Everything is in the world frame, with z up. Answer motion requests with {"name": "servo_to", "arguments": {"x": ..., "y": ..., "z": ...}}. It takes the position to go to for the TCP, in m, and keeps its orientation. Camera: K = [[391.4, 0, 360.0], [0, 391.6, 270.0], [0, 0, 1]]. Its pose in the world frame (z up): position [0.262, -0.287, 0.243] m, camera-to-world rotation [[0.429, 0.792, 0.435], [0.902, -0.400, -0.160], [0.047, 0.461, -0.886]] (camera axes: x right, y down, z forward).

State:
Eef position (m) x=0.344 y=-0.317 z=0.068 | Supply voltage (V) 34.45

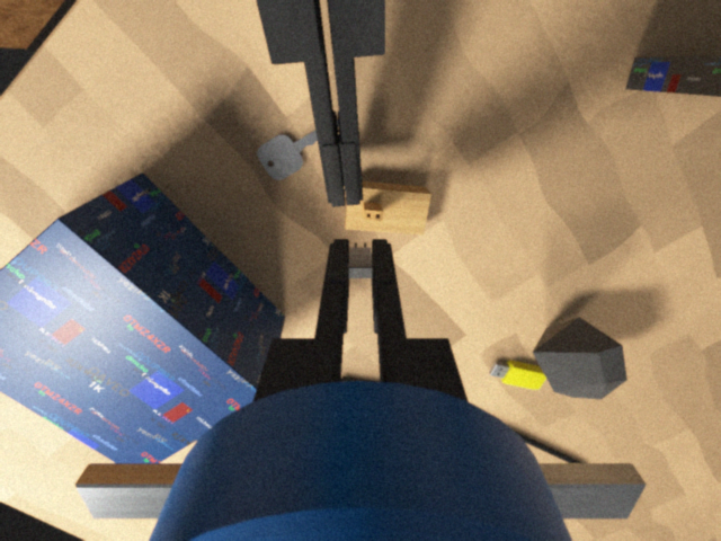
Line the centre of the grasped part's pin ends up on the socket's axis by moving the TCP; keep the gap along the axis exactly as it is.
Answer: {"name": "servo_to", "arguments": {"x": 0.337, "y": -0.305, "z": 0.068}}
